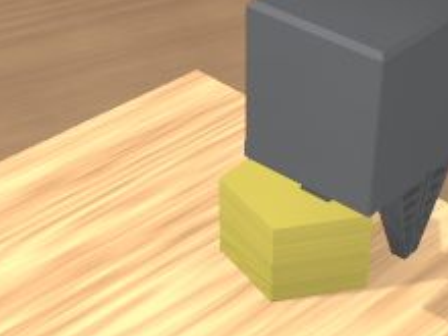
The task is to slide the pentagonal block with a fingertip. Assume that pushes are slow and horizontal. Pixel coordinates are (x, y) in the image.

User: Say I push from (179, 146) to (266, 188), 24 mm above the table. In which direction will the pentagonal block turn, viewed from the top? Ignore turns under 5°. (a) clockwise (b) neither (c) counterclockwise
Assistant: b
